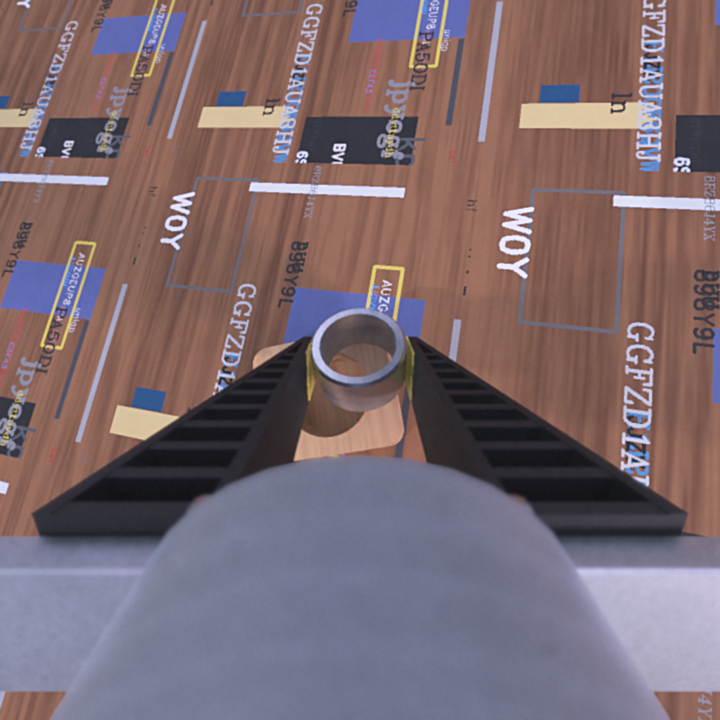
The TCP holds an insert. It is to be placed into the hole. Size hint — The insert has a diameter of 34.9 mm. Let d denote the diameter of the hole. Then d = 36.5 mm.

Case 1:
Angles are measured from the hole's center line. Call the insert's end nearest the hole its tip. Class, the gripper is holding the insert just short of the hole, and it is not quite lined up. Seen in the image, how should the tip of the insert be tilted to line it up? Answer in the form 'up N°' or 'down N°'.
up 21°
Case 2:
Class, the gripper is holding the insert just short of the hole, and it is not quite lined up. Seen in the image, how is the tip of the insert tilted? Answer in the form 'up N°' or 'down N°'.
down 21°
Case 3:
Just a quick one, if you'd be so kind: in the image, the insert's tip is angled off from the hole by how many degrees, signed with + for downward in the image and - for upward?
+21°
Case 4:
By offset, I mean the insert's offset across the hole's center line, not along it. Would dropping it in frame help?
Yes
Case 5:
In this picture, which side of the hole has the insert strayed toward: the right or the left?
It has strayed toward the right.
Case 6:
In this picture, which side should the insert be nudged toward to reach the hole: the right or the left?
It should be nudged toward the left.
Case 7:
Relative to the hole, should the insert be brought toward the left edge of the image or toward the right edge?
It should be brought toward the left edge.
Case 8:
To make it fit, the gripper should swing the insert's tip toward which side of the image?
Right
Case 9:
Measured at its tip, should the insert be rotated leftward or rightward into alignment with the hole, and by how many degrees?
Rightward, 5°
